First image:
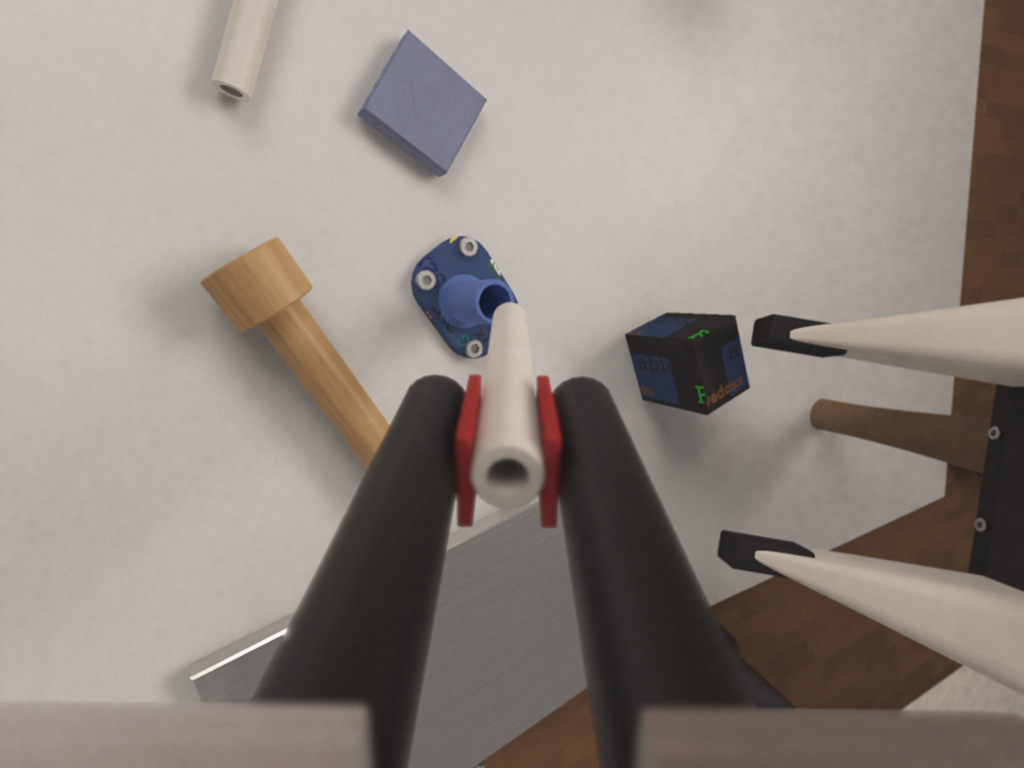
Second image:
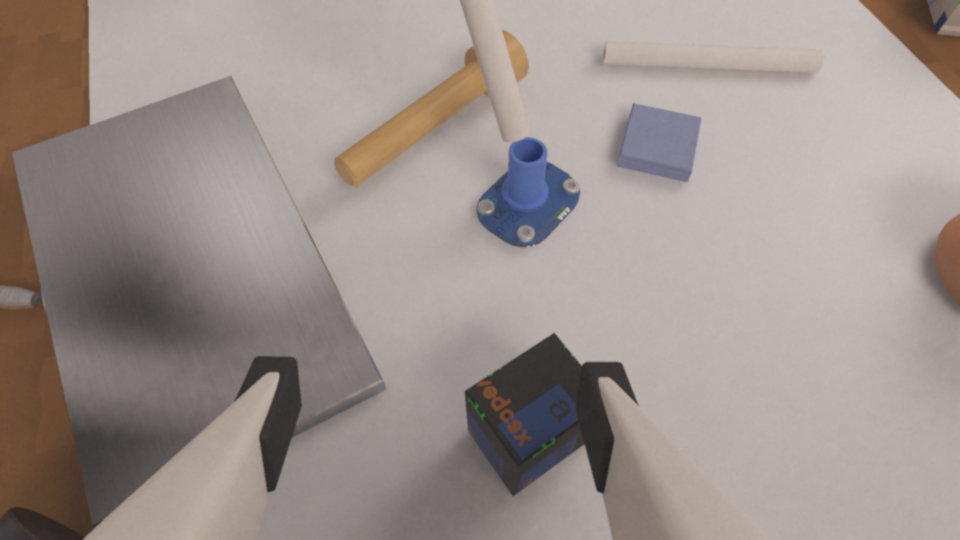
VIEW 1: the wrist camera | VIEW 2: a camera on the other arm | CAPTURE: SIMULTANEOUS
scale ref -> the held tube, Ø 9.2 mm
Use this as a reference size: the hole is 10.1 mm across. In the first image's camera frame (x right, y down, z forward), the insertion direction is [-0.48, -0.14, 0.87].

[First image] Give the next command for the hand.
Tilt the held tube's back end 12° up in the image and 28° farther from the camera, pivoting on its leading end. Shift the held tube 0.0045 m up in the image. Then guide it straight in.

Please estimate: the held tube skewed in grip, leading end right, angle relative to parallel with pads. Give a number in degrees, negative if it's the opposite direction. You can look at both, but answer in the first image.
0

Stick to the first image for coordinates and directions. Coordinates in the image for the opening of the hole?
(495, 302)

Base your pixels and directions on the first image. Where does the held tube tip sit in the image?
(509, 319)

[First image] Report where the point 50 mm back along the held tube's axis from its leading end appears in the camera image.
(509, 379)

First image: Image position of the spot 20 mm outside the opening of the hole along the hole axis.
(531, 303)

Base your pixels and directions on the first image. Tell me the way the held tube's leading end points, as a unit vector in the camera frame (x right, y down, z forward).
[0.00, -0.33, 0.94]

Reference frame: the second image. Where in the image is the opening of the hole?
(528, 150)

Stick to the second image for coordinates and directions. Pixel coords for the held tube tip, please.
(516, 135)

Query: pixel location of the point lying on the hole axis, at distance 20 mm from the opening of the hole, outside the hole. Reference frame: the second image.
(531, 106)

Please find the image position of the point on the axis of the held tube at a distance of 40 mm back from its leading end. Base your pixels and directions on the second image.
(478, 8)

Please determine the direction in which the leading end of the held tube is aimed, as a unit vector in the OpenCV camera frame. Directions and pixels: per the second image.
[0.30, 0.80, 0.52]

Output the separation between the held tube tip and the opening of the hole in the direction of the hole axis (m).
0.0085 m

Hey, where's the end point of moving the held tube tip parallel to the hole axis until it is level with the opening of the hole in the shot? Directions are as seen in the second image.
(515, 153)

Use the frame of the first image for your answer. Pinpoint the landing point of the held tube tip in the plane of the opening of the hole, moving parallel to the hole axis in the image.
(495, 318)
